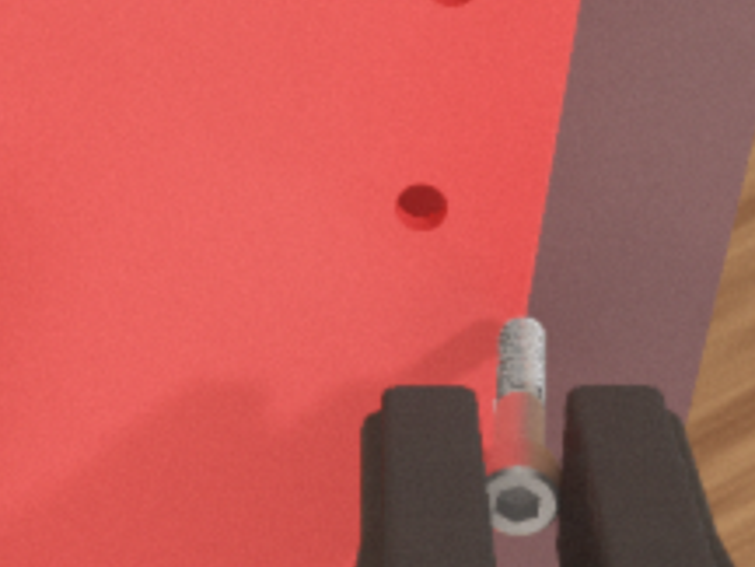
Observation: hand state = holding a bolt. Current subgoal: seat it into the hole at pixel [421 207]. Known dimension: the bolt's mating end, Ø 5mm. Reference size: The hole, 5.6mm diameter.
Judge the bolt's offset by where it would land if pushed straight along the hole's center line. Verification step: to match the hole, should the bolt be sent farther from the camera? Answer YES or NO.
NO
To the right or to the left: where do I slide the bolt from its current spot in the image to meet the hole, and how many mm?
To the left, 10.1 mm
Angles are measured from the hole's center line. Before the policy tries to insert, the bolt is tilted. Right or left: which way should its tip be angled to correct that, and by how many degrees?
Left, 4 degrees
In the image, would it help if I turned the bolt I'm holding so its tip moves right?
No
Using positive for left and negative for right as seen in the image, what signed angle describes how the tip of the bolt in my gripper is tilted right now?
-4°
